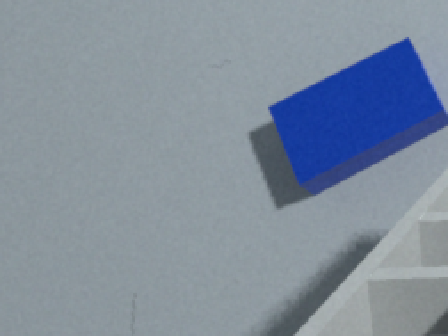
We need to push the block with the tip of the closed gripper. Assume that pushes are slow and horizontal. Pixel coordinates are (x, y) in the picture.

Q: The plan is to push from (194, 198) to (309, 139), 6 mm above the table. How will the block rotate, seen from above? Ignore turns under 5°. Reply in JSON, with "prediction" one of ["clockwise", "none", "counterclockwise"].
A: {"prediction": "none"}
